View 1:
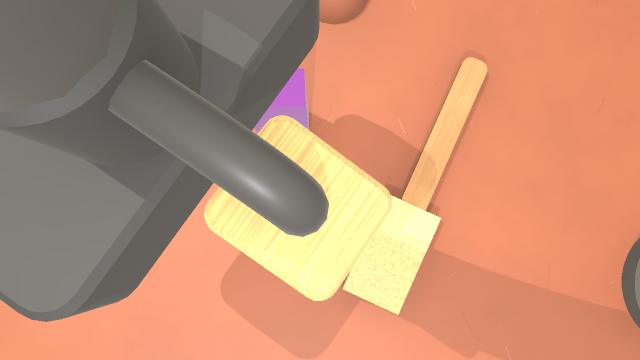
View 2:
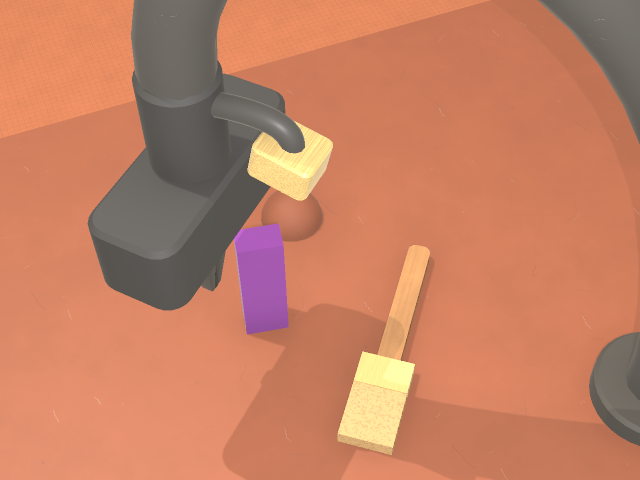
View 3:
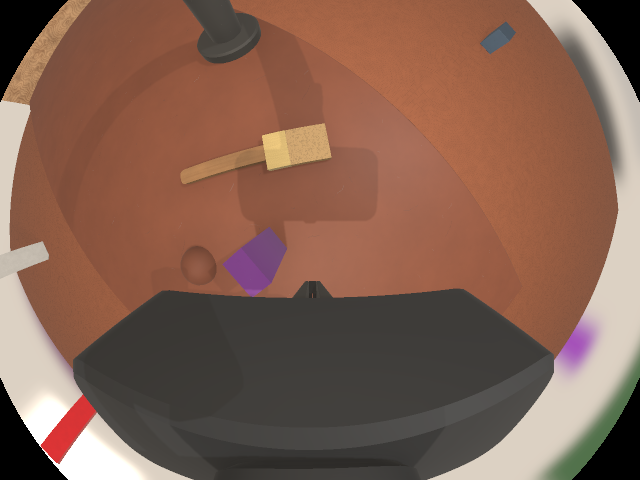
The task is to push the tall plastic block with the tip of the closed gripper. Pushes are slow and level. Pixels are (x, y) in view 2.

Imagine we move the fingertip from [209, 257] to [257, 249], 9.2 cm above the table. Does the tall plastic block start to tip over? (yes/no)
yes
